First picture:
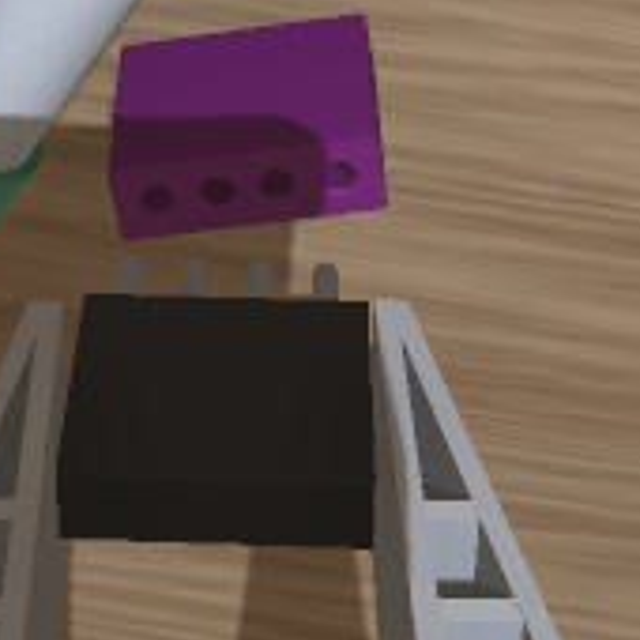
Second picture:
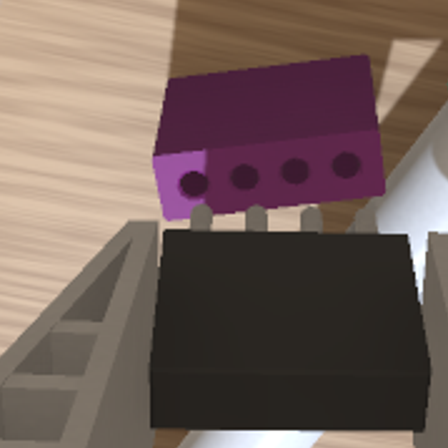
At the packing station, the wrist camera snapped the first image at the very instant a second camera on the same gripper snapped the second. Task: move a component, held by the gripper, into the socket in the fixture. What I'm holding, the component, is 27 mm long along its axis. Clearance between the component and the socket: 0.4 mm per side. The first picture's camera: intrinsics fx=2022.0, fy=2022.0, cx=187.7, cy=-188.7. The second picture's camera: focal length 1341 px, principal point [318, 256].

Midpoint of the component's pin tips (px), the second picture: [283, 215]
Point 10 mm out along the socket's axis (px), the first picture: [246, 267]
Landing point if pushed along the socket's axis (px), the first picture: [230, 198]
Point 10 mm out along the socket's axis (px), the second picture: [268, 225]

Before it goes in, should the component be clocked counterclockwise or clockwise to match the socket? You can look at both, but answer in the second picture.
counterclockwise

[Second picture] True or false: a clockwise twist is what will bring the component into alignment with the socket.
False

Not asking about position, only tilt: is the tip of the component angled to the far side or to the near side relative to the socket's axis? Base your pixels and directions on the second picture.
Near side

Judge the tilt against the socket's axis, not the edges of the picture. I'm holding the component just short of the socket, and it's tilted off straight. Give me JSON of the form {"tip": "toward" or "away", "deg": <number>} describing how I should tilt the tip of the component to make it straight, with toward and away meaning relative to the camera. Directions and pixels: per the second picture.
{"tip": "away", "deg": 3}
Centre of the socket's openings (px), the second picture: [269, 176]
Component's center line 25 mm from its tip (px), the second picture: [289, 386]
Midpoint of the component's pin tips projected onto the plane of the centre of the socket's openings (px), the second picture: [284, 169]

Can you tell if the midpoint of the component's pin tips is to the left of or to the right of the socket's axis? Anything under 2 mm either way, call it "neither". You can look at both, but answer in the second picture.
neither

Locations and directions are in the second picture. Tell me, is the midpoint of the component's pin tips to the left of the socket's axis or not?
No
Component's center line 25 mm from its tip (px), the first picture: [216, 491]
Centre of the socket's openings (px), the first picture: [247, 189]
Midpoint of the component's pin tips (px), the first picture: [229, 270]
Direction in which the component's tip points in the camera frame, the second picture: [-0.04, -0.55, 0.83]
